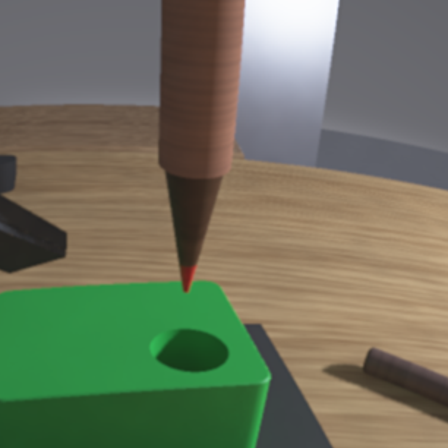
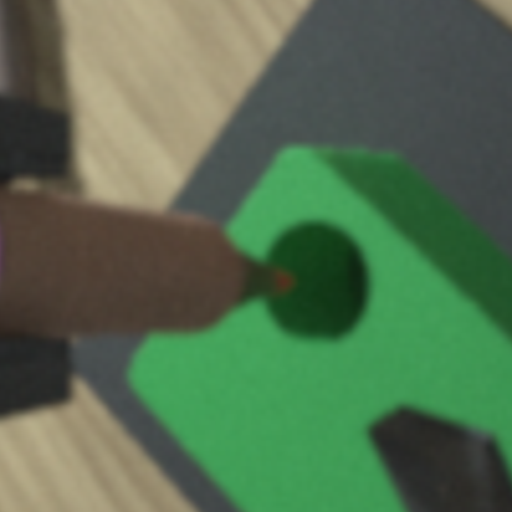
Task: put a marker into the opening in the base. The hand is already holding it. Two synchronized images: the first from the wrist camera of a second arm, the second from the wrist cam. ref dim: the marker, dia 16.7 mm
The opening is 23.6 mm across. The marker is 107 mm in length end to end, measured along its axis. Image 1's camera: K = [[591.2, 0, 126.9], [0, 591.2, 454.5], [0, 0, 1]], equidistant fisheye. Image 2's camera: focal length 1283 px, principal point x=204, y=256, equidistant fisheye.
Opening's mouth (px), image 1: x=189, y=349
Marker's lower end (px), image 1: x=185, y=290
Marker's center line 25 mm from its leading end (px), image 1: x=191, y=209
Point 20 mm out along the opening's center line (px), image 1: x=195, y=289
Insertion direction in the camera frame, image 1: [-0.02, 0.72, 0.69]
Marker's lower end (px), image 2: x=286, y=282
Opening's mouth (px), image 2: x=314, y=282
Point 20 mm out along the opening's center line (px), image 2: x=259, y=289
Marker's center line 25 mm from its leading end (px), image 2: x=225, y=278
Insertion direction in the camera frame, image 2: [0.55, -0.04, 0.84]
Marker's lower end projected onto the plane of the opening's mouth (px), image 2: x=348, y=275
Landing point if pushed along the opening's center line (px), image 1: x=179, y=360

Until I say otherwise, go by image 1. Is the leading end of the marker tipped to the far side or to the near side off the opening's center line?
Far side

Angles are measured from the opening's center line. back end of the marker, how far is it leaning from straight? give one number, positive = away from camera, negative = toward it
-9°

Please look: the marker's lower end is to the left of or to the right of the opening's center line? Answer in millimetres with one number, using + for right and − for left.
-3

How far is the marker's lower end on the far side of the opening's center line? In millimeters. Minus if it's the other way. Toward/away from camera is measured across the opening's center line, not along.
-7

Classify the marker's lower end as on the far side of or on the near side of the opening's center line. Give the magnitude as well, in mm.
7 mm to the near side

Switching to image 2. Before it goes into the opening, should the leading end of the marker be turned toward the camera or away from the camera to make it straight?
toward

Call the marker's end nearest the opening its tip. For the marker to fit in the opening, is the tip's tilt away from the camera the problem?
Yes
